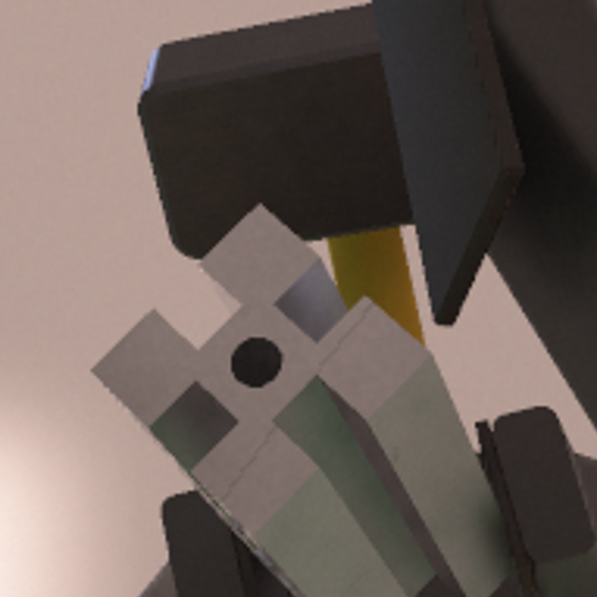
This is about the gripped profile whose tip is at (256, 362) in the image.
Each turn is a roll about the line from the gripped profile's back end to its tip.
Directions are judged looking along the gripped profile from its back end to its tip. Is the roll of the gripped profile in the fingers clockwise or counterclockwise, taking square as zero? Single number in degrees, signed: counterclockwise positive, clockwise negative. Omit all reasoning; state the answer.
-32
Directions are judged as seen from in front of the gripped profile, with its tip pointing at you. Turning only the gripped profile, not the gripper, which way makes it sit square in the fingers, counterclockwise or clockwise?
Clockwise
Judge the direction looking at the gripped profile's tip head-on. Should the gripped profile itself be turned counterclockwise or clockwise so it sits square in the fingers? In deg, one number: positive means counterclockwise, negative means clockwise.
-32
